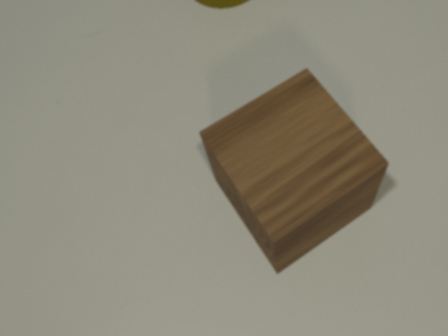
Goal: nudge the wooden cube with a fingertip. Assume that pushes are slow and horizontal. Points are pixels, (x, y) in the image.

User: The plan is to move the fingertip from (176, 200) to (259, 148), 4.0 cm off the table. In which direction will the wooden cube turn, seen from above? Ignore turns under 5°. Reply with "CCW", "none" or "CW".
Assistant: CW
